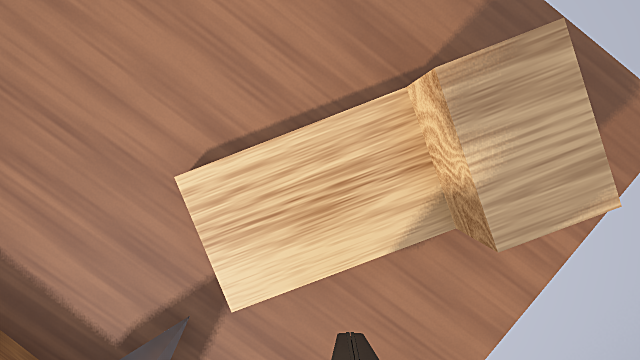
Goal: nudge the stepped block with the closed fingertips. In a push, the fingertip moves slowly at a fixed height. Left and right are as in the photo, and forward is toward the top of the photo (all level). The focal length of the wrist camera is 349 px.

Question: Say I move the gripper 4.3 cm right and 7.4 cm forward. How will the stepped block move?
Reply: It slides, and turns counterclockwise by about 20° (seen from above).
